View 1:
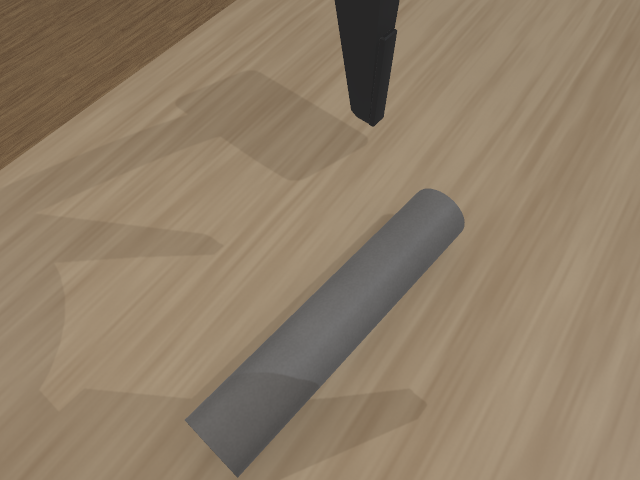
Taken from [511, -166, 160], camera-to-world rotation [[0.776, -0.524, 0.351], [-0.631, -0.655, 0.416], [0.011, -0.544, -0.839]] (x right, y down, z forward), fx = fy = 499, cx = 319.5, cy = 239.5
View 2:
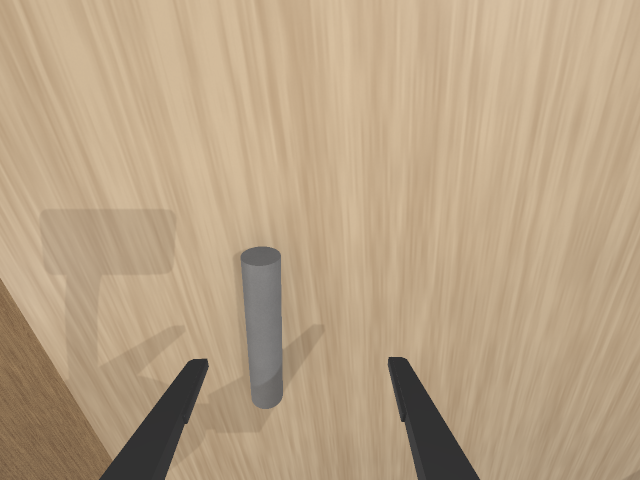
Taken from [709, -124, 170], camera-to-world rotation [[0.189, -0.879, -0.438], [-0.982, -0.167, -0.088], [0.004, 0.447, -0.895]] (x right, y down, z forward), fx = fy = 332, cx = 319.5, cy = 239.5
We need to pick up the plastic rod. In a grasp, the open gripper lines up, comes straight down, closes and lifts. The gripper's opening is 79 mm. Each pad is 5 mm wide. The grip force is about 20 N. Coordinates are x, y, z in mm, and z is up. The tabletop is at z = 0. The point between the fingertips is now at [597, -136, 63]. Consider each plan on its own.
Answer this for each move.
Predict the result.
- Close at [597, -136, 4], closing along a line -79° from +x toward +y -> It's held firmly, and lifts cleanly.
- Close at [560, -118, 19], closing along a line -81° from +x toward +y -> It slips out of the fingers as they lift.
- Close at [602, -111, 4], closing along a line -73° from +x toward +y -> It's held firmly, and lifts cleanly.
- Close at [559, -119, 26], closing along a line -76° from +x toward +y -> The fingers miss it, and close on air.
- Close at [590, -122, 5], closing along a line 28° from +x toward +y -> It slips out as the fingers close.
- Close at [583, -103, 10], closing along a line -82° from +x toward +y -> It's held firmly, and lifts cleanly.
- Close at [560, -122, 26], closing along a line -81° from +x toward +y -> The fingers miss it, and close on air.
